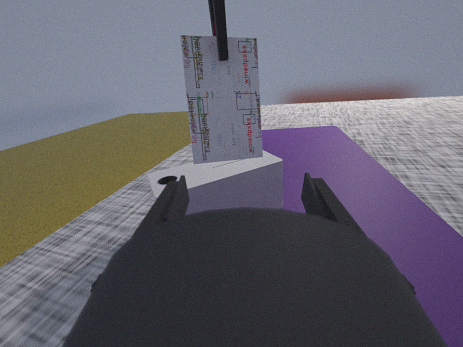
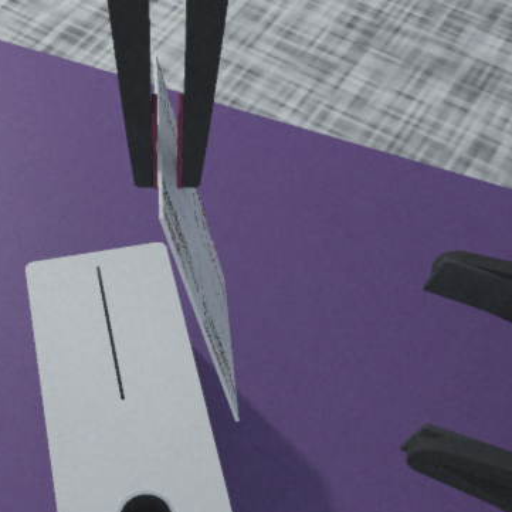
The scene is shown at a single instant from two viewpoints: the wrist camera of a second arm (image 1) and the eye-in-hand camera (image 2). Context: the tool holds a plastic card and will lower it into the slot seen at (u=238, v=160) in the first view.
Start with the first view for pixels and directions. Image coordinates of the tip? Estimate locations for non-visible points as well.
(229, 160)
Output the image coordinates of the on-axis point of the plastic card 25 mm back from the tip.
(226, 126)
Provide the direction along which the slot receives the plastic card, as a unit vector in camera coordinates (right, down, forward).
[0.10, 0.90, 0.42]
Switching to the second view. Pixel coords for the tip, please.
(229, 346)
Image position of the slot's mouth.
(109, 329)
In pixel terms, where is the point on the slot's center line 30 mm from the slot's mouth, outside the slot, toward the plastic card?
(103, 279)
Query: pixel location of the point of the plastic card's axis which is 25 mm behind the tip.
(213, 298)
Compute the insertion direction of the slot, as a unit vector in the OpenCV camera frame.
[-0.01, 0.48, 0.88]
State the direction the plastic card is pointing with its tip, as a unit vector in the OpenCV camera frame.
[0.25, 0.54, 0.81]
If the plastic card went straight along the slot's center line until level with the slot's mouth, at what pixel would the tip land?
(225, 372)
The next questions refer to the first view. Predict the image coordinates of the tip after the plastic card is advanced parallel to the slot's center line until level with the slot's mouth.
(231, 181)
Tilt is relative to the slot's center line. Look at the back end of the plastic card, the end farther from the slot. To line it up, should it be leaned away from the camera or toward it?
Toward it
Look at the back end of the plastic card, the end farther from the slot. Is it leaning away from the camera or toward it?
Away
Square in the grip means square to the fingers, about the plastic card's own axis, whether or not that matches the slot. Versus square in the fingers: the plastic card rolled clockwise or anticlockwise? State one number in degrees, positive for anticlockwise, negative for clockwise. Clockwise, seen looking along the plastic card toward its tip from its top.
+2
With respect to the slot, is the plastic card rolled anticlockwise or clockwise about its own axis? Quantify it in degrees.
9° clockwise
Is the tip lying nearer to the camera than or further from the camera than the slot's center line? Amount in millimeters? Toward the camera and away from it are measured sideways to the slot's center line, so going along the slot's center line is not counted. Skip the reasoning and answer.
42.0 mm nearer
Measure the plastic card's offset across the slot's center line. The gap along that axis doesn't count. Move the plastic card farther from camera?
Yes
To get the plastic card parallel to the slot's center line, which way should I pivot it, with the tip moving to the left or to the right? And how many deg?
2° right
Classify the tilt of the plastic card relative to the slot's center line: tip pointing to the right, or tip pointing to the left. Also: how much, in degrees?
2° left
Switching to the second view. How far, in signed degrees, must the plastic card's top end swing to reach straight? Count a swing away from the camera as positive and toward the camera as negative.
-5°
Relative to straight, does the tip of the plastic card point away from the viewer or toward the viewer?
toward
